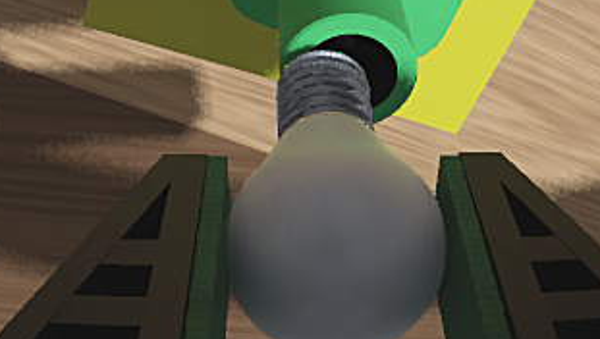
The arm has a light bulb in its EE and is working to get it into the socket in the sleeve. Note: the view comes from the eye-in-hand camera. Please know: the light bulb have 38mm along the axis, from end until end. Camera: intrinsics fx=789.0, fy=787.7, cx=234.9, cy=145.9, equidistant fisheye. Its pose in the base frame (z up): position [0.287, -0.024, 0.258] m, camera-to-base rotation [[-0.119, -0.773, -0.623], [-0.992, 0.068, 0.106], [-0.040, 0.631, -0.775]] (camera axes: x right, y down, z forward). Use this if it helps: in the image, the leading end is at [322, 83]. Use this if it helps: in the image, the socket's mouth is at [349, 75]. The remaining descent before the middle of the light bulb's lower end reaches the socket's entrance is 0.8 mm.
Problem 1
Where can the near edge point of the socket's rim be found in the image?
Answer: [345, 34]
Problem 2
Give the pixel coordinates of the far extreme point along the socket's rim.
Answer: [353, 114]
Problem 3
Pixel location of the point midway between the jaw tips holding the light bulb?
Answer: [332, 202]
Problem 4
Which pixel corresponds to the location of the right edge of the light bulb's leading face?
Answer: [366, 78]
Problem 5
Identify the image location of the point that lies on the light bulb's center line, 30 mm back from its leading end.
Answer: [337, 277]
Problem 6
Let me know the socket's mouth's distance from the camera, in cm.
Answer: 10.2 cm
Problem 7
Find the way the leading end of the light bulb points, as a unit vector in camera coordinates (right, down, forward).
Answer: [0.02, -0.72, 0.70]
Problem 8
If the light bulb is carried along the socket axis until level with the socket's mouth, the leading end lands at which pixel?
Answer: [321, 80]
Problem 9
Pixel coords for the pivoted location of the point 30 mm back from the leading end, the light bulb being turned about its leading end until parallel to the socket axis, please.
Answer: [335, 255]
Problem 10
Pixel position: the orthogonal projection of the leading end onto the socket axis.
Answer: [349, 79]
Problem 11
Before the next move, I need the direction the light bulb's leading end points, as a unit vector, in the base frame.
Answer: [0.12, 0.00, -0.99]
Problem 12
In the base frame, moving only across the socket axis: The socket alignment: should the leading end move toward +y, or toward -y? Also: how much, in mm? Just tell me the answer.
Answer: -y, 3.6 mm
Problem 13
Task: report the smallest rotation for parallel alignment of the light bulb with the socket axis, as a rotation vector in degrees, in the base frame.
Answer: [0, 7, 0]
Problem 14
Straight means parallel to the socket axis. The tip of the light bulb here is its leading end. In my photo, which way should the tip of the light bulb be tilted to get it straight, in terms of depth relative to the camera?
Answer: Away from the camera
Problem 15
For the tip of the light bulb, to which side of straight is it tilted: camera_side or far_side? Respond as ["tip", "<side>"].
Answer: ["tip", "camera_side"]
